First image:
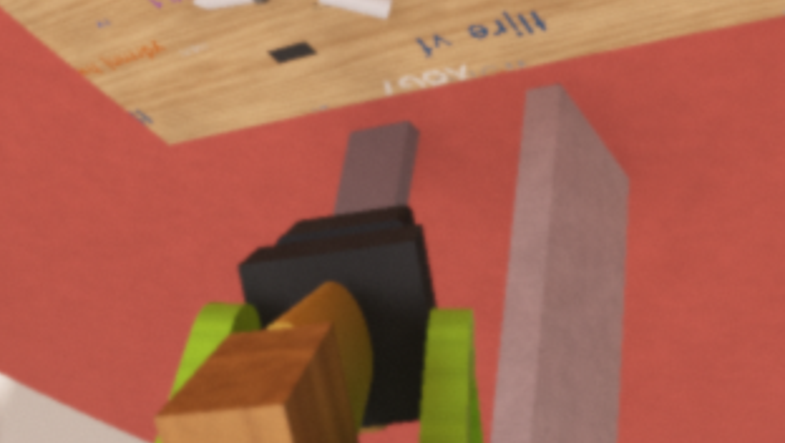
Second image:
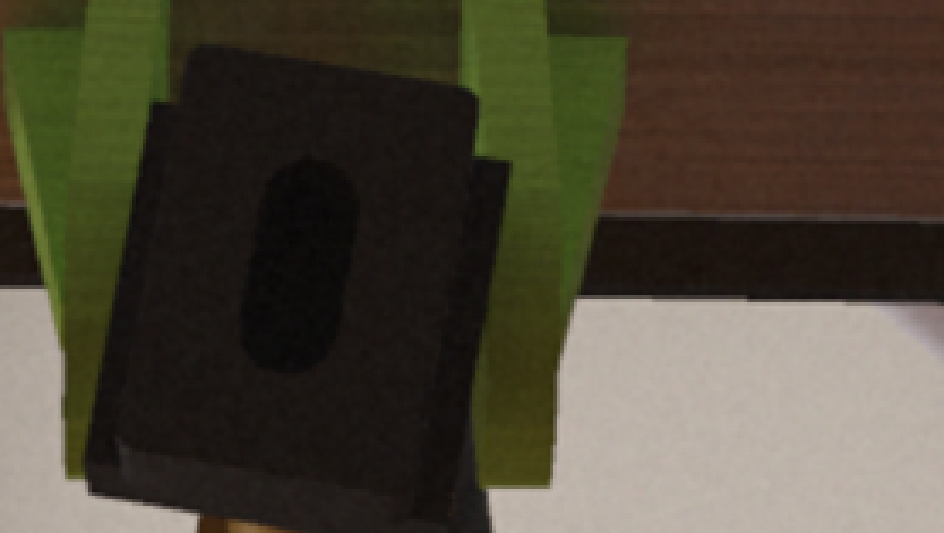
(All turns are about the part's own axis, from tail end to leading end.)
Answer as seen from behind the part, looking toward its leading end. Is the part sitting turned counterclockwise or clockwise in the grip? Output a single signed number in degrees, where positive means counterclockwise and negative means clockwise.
9

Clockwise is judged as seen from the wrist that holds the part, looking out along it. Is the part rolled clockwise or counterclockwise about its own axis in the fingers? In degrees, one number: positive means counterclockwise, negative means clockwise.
9

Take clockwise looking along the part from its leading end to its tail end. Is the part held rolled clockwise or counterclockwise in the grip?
Clockwise
